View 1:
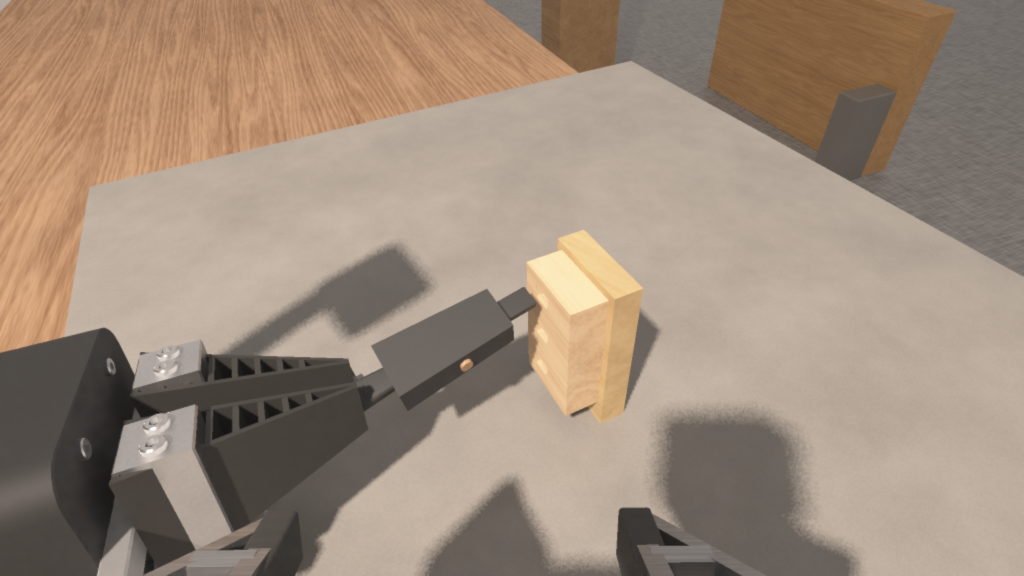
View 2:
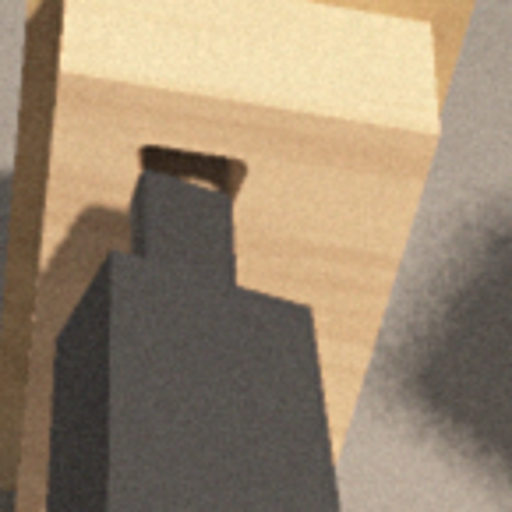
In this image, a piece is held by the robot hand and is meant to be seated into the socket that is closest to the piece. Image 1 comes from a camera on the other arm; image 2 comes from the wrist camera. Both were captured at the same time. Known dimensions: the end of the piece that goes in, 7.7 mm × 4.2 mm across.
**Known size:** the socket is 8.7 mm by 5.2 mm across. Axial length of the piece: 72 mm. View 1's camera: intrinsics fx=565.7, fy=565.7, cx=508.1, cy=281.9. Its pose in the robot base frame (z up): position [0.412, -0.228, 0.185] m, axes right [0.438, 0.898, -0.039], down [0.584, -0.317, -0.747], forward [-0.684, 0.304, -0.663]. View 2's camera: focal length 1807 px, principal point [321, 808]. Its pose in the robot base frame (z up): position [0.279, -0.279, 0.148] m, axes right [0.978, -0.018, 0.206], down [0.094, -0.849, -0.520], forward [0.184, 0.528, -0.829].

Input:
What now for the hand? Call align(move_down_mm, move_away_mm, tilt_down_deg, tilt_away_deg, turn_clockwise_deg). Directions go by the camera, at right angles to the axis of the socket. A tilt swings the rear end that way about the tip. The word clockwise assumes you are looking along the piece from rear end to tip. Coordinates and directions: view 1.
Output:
align(1.5, 0.1, -10, -3, -16)
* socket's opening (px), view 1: [541, 297]
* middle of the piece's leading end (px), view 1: [530, 297]
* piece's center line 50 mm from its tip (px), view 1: [396, 374]
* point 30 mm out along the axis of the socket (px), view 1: [458, 328]
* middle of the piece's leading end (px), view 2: [177, 198]
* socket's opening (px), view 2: [189, 178]
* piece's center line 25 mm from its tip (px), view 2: [189, 477]
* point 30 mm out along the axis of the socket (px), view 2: [180, 465]
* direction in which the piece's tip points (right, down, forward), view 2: [-0.06, -0.92, 0.38]
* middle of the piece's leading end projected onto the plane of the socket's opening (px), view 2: [178, 165]
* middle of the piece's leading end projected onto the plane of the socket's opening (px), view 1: [540, 293]

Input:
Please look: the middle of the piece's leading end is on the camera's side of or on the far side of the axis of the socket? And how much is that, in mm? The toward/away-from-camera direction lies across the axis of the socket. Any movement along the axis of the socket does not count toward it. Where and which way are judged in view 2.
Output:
camera's side, 1 mm

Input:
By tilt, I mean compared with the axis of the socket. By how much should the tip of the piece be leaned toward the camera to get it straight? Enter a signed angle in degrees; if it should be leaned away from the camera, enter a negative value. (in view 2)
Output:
-9°

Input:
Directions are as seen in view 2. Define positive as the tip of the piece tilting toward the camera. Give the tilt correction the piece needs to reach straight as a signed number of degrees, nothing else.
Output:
-9
